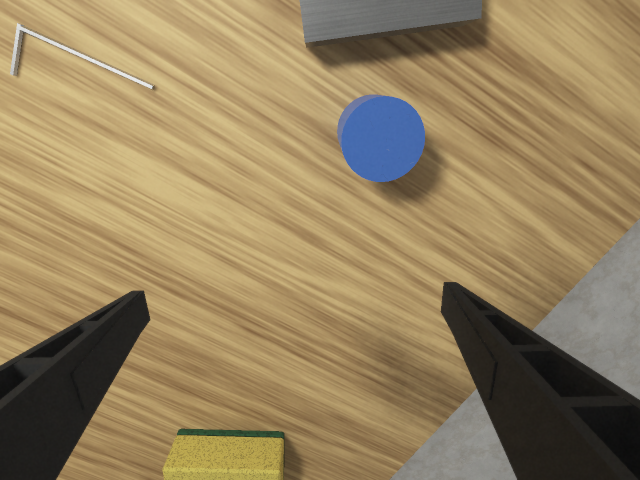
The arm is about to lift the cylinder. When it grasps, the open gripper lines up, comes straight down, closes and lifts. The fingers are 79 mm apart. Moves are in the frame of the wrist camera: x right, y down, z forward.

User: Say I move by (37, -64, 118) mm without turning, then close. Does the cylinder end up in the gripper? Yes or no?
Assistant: Yes

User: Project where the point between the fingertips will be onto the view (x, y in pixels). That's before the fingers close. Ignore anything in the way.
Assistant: (373, 157)

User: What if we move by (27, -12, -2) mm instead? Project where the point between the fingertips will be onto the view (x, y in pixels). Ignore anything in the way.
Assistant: (395, 257)

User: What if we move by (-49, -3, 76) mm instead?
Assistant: (200, 268)
